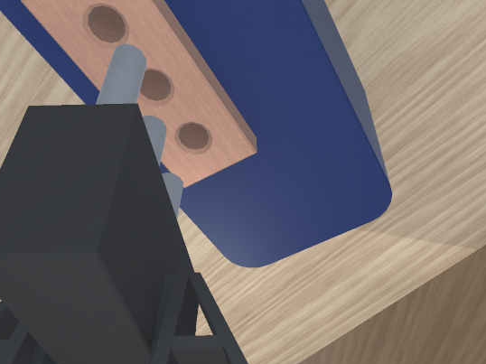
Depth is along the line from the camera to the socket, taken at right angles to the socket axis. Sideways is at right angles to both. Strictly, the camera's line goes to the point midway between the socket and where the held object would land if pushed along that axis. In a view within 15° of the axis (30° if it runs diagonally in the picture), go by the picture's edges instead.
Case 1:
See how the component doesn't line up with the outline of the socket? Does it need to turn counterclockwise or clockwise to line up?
counterclockwise
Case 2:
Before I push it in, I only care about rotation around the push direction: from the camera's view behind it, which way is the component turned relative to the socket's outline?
Clockwise
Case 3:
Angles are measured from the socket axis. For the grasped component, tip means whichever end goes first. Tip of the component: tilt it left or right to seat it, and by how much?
Left by 2°
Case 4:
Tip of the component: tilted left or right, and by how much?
Right by 2°
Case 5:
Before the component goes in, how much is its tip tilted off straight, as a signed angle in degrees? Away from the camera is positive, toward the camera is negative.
-6°
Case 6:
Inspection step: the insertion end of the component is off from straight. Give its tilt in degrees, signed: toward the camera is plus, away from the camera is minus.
6°
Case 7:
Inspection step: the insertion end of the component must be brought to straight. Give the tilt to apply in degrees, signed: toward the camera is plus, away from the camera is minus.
-6°
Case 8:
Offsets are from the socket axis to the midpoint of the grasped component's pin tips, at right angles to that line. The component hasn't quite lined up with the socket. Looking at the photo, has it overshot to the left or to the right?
It has overshot to the right.
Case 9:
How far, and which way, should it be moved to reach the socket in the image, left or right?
0.9 mm left
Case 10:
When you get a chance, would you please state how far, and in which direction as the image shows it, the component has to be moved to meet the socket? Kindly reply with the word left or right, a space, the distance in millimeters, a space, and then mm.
left 0.9 mm
